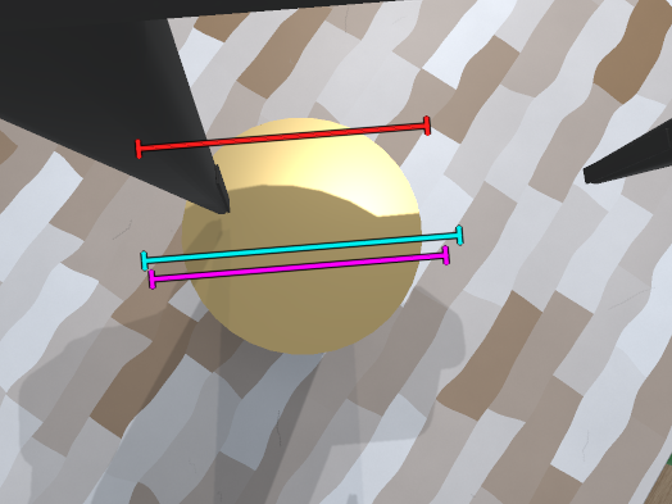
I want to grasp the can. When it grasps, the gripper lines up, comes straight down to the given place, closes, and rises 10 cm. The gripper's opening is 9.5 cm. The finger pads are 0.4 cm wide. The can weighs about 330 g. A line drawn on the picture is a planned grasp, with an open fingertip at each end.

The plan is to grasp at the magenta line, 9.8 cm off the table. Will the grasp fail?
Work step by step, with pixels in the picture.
Open fingertips: [151, 279] and [445, 255]
Way in: clear.
The fingers overlap it by 2.4 cm from their tips.
Width at the pads: 6.4 cm
Once gripped, the pads press on it about 5° from head-on.
Weight: about 330 g
Center of mass: [291, 259], 0.7 cm horizontally from the middle of where it's gripped
The pads can hold that.
Answer: No
